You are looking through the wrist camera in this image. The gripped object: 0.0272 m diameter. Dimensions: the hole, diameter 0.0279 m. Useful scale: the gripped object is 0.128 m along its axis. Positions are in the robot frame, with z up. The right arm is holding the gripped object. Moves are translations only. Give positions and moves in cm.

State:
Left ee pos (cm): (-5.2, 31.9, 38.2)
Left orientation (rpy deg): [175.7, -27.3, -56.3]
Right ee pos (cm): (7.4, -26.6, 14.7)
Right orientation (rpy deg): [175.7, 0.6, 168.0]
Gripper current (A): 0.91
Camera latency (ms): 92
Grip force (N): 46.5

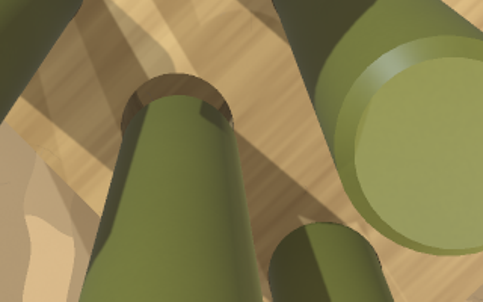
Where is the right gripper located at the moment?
(7.4, -26.6, 14.7)
